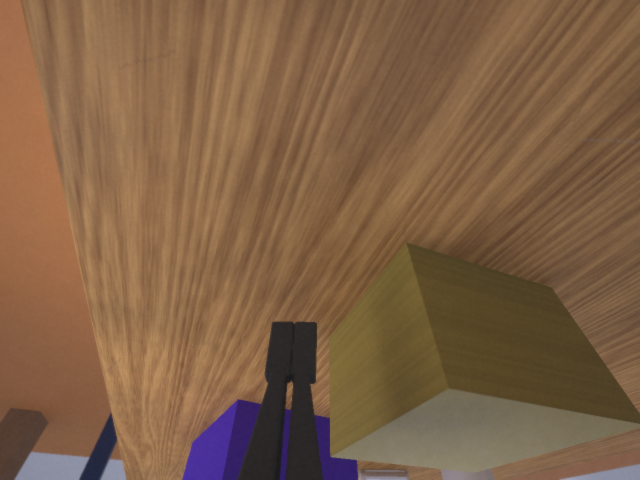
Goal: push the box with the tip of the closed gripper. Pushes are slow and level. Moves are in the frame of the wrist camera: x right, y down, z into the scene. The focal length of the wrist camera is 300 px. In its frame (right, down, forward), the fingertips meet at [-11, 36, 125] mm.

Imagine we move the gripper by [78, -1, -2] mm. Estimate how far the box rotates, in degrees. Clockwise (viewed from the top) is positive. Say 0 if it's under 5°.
39

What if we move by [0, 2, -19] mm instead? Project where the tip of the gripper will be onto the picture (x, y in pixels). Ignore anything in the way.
[290, 348]

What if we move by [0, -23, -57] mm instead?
[273, 296]

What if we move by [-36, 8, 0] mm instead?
[207, 346]
